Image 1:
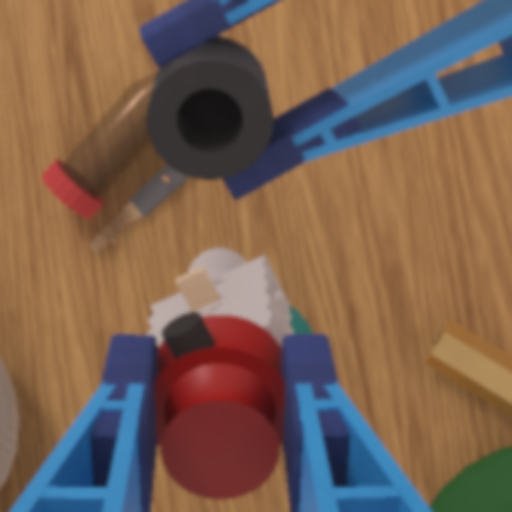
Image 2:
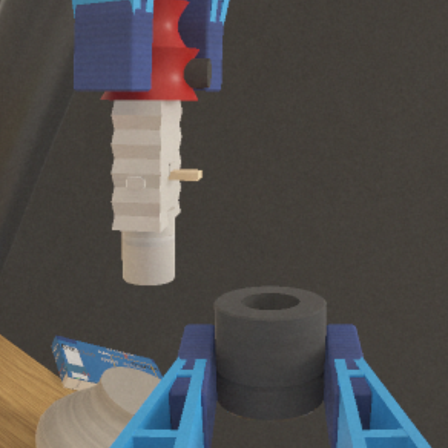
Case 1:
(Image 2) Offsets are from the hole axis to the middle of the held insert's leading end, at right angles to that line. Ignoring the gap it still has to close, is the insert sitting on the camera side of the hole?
No
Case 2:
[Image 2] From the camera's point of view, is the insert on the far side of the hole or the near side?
The far side
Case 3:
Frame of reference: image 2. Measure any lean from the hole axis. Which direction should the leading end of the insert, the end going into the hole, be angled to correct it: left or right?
right
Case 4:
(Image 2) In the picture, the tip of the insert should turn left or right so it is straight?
right
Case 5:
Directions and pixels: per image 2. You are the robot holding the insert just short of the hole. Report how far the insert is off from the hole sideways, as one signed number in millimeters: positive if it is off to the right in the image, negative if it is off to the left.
-27.7 mm
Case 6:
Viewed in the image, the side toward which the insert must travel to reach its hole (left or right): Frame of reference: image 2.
Right
